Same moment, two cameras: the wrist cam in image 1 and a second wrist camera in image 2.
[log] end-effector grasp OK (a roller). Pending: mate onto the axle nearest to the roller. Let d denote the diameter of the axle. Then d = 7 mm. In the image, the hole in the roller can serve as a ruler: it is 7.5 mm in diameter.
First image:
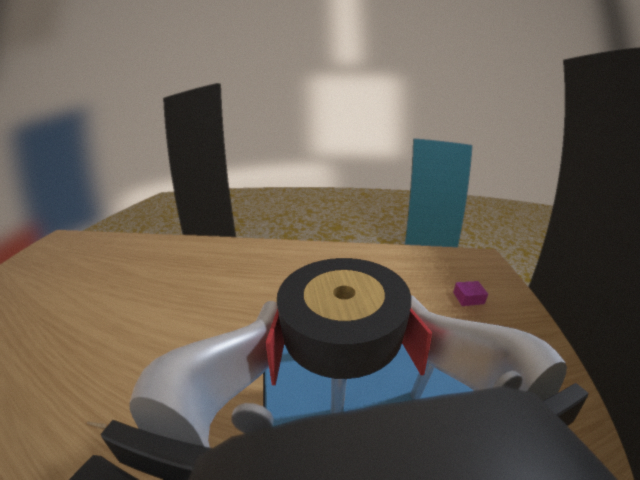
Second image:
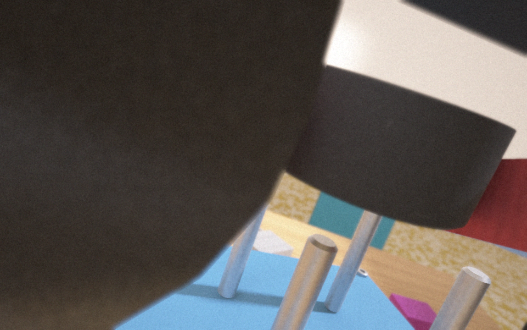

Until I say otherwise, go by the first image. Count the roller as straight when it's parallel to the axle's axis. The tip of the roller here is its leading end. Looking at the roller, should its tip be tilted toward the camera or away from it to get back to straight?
toward
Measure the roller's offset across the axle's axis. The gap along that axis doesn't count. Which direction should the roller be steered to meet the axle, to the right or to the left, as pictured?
It should be steered to the left.
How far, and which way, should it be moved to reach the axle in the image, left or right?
1 mm left
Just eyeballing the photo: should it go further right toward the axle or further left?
It should go further left.
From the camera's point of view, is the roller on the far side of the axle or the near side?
The far side
